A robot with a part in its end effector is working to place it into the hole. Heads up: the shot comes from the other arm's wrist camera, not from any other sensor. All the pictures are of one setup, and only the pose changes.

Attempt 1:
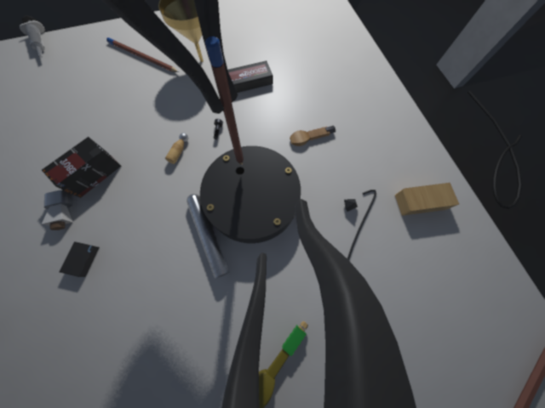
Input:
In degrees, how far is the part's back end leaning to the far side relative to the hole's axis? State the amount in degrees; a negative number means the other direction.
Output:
+0.1

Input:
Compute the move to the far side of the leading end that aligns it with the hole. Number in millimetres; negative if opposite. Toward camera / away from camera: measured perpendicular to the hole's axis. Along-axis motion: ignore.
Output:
-1.9

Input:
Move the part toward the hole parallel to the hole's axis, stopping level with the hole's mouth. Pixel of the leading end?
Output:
(242, 168)

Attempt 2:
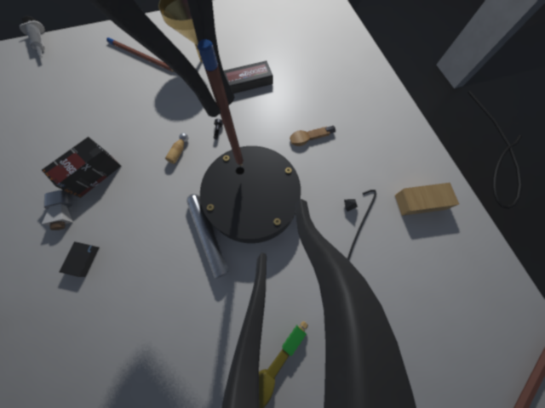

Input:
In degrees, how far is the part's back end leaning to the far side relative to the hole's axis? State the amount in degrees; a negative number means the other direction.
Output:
-1.1

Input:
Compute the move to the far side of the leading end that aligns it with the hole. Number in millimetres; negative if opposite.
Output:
+1.2

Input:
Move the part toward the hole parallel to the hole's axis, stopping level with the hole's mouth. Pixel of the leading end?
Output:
(242, 171)

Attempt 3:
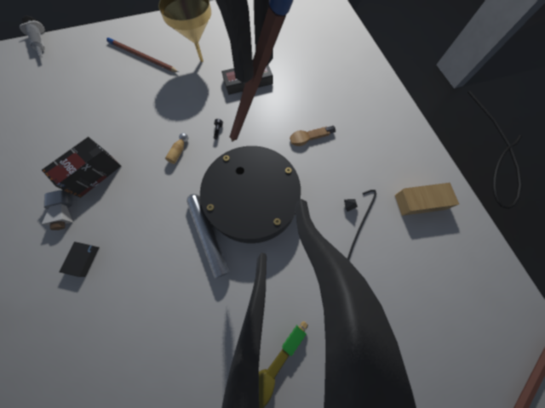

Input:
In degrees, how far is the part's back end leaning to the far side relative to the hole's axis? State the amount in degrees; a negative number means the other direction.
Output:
-15.4

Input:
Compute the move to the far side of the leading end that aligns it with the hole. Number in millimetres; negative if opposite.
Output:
+3.7

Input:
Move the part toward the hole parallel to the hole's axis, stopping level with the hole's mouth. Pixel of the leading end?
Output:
(240, 173)

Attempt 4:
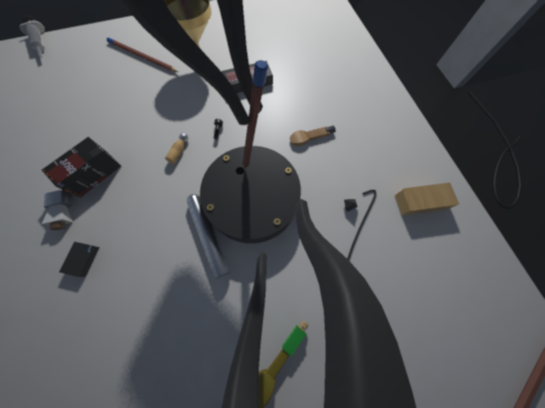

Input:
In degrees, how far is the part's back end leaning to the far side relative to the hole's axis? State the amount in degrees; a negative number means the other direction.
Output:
-4.7

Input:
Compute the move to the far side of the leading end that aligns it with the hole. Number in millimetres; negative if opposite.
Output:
-0.7

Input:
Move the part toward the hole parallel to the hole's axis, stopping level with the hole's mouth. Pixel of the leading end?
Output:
(245, 169)

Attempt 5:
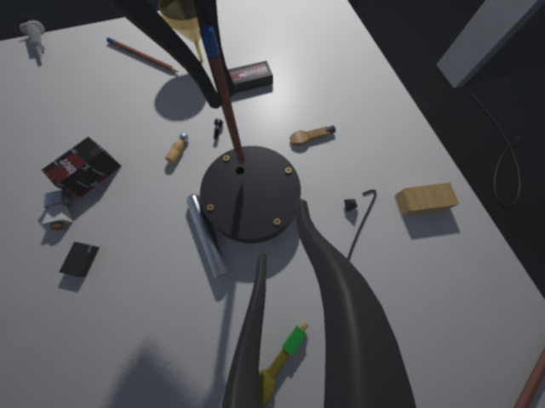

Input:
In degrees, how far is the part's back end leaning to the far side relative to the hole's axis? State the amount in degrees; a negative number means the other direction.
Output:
+3.4

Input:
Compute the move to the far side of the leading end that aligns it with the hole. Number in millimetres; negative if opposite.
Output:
+1.4

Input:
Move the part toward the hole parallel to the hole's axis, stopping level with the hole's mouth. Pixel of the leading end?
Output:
(243, 171)

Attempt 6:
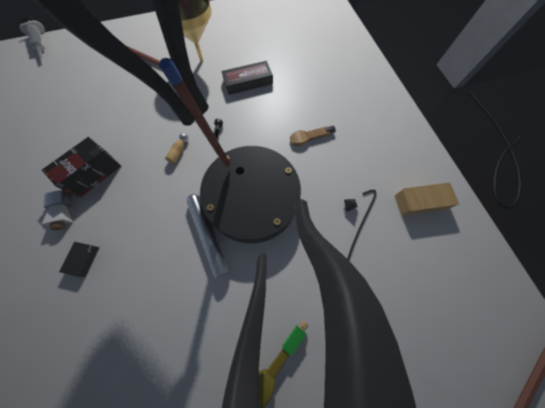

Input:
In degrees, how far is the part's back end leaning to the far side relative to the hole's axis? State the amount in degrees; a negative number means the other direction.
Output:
-1.0

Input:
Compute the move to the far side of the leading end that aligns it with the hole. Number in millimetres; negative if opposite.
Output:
-5.7

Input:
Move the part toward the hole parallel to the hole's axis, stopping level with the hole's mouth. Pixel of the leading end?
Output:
(230, 168)

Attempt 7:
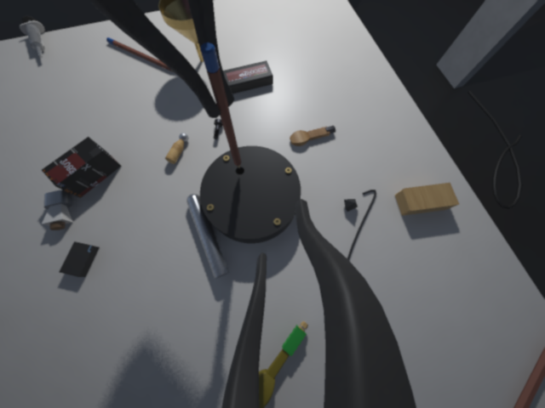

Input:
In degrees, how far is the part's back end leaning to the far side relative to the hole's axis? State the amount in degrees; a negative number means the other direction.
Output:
0.0

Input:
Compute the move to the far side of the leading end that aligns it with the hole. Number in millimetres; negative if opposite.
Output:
0.0

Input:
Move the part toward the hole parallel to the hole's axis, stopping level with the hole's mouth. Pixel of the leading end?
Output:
(240, 170)

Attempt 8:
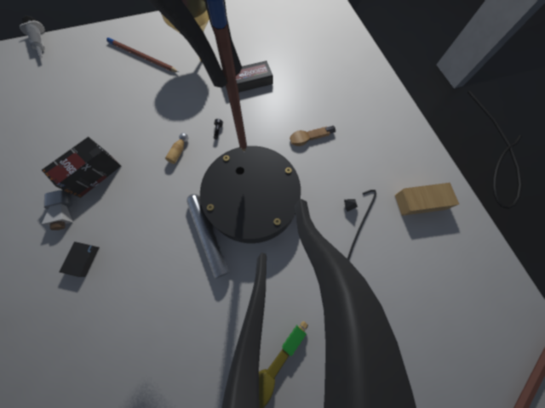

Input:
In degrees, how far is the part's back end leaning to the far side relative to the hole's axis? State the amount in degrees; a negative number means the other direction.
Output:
0.0

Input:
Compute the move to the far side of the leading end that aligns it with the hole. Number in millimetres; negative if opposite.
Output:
-5.7

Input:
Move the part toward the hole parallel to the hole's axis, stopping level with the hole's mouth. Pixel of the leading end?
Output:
(246, 164)
